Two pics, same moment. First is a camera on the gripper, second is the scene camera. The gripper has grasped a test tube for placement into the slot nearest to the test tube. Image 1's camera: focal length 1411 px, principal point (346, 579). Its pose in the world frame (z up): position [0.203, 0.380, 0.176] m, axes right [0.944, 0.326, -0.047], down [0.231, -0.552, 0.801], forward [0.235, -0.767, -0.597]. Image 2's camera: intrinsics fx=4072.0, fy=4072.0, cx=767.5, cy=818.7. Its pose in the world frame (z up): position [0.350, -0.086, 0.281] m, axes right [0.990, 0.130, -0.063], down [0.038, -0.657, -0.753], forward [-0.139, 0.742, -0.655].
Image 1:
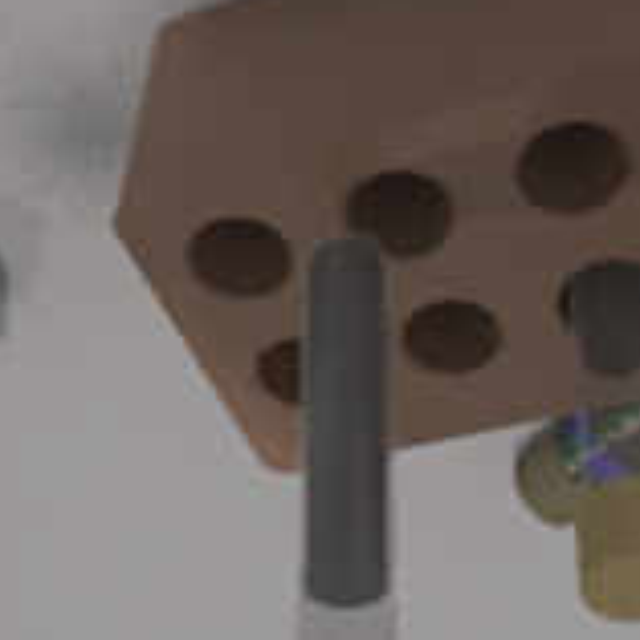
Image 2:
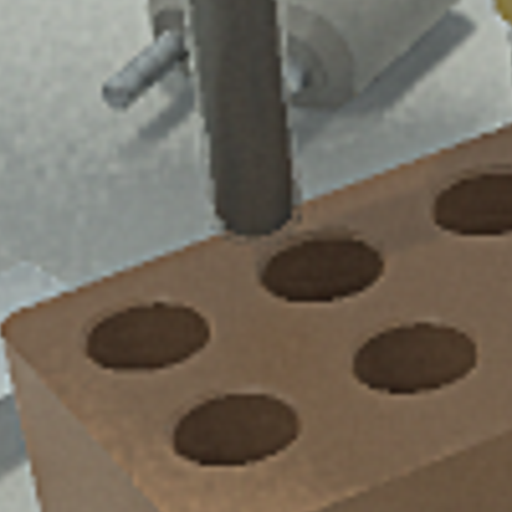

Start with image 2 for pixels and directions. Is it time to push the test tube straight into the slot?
Not yet. Tilt the test tube's tail end 2.9° left and 6.9° to the far side, pivoting on its tip. Move the test tube 6.1 mm right. Then guide it straight in.
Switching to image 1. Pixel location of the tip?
(346, 257)
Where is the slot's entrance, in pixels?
(400, 220)
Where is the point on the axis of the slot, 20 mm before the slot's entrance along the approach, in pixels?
(395, 334)
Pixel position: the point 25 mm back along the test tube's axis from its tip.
(346, 429)
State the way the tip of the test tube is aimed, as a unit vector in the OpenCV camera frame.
[0.00, -0.87, 0.50]
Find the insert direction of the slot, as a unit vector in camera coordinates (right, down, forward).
[0.05, -0.80, 0.60]
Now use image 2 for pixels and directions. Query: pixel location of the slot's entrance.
(321, 265)
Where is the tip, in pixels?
(256, 220)
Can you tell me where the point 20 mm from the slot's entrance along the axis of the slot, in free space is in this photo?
(296, 105)
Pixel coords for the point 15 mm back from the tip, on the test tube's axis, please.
(244, 107)
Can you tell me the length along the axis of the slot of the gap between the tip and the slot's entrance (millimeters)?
7.0
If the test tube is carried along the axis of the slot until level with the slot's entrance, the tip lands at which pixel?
(265, 274)
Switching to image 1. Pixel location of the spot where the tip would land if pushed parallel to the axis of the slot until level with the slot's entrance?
(349, 219)
